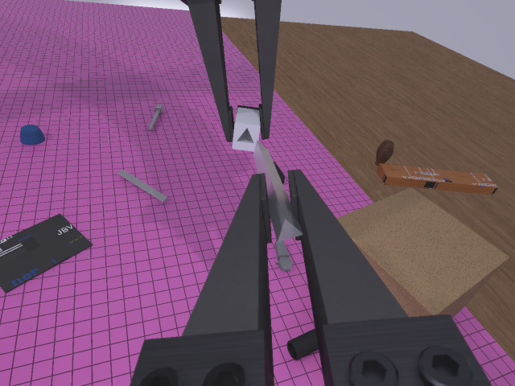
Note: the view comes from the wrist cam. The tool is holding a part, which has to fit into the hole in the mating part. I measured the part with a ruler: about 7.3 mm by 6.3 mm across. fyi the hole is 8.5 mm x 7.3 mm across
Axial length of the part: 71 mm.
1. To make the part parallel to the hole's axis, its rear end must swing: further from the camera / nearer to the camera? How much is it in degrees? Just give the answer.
5° further

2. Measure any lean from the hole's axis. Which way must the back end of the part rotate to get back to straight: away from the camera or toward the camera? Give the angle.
Away from the camera, 5°

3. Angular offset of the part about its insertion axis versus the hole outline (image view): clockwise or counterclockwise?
counterclockwise

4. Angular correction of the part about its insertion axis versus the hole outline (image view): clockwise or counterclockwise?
clockwise
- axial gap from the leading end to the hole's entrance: 11.1 mm
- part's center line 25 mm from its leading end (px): (266,168)

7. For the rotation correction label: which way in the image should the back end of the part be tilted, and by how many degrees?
Left, 6°

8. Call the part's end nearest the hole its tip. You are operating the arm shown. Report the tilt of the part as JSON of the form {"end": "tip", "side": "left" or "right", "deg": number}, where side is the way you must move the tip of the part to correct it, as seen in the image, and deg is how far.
{"end": "tip", "side": "right", "deg": 6}
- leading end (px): (259,148)
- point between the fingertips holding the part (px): (278,192)
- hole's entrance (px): (245,137)
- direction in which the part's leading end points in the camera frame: [-0.10, -0.42, 0.90]
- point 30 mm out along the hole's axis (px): (244,165)
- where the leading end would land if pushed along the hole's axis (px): (259,139)
